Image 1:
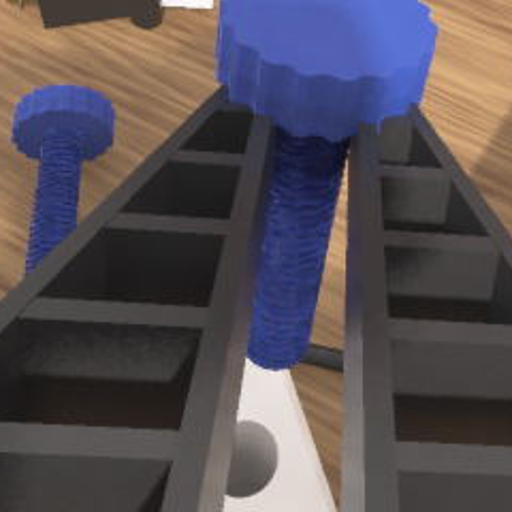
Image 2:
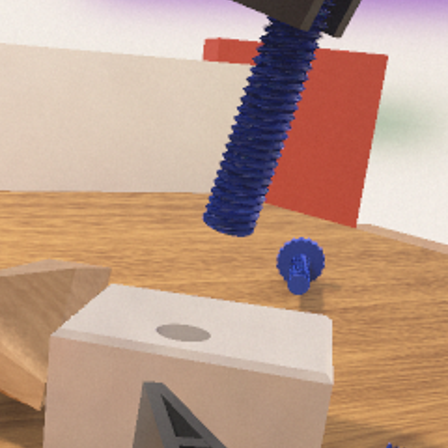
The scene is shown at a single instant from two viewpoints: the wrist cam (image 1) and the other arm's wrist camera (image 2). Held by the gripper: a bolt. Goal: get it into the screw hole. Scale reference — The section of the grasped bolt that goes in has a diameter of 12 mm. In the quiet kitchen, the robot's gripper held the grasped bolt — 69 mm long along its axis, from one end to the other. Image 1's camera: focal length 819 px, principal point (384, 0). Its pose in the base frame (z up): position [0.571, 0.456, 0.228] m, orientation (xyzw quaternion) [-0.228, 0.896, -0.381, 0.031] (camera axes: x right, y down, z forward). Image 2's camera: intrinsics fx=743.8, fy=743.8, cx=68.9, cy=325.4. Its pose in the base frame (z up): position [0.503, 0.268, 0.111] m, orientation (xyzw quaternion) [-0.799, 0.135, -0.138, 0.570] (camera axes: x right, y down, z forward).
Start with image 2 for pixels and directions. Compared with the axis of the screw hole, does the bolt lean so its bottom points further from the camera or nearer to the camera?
Further

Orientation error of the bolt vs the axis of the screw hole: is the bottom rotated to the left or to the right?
Left

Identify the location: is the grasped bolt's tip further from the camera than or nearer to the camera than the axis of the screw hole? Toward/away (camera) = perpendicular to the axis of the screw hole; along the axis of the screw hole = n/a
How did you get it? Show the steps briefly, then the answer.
Image 2: bottom at (227, 225), screw hole at (183, 332)
Image 1: bottom at (275, 341), screw hole at (243, 458)
Let g be the gap along the axis, d the offset away from image 2's camera, and s the offset to the right in image 2
s ≈ 6.9 mm
In image 2 it looks 24.5 mm out along the axis: 0.95 g + 0.31 d - 0.01 s = 24.5
In image 1 it looks 5.7 mm across the axis (right is positive): -0.92 d - 0.39 s = 5.7
Solving: g = 28.8 mm, d = -9.1 mm
Answer: Nearer

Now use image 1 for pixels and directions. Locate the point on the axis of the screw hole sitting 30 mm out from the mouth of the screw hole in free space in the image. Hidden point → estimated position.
(242, 402)

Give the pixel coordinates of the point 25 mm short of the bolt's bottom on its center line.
(291, 242)

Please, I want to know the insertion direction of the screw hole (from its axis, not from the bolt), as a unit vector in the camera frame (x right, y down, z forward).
[-0.12, 0.70, 0.71]

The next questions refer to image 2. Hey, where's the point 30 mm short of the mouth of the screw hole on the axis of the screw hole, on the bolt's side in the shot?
(198, 210)

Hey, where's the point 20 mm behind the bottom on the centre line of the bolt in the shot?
(257, 137)

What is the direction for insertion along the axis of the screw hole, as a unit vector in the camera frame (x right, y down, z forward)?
[-0.07, 0.95, 0.31]

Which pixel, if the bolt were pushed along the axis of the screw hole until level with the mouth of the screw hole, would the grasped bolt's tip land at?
(210, 348)

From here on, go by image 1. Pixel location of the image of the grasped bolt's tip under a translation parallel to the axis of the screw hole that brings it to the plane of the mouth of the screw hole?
(271, 399)

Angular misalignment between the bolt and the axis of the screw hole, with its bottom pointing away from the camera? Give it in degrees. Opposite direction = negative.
-14

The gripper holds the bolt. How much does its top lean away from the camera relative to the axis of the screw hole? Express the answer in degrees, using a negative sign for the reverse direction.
14

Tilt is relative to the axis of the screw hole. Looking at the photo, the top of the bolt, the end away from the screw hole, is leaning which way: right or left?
right

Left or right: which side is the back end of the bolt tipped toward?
Right
